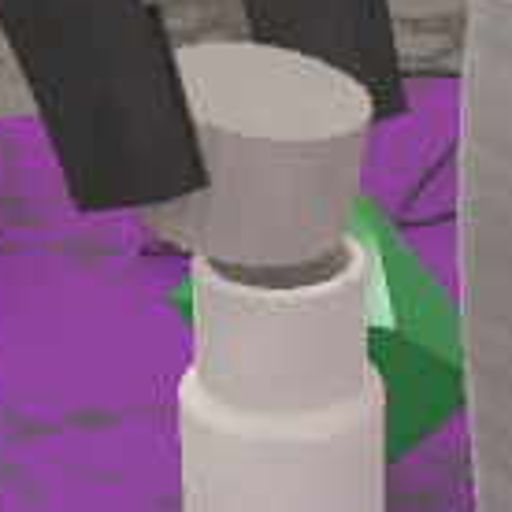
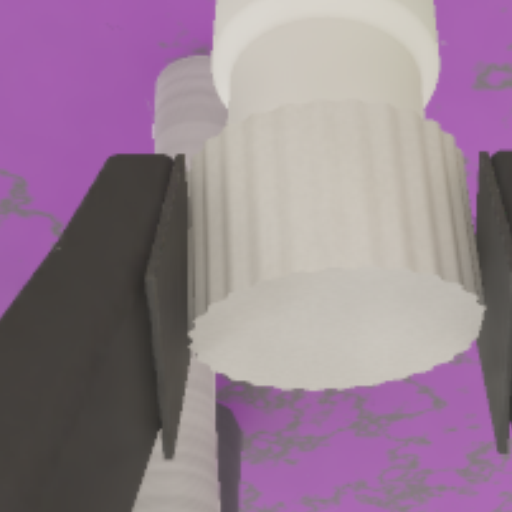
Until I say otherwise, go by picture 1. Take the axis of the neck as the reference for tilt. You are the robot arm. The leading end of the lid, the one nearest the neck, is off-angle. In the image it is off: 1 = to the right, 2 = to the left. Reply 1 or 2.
2
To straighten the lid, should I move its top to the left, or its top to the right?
Top to the left
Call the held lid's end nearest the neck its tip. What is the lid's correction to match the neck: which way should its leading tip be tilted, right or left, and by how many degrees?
Right, 10 degrees
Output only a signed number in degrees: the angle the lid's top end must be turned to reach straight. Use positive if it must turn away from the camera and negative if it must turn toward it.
5
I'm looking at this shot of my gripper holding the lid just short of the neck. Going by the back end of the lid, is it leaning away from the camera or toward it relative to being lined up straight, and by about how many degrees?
Toward the camera, 5°
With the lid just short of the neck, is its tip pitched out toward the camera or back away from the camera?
Back away from the camera
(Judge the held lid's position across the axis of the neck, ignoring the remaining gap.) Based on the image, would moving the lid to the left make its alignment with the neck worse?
Yes
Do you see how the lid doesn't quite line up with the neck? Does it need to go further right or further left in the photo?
It needs to go further right.
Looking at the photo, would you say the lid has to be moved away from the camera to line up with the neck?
No
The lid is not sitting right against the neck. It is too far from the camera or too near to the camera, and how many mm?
Too far from the camera, by 5.9 mm.
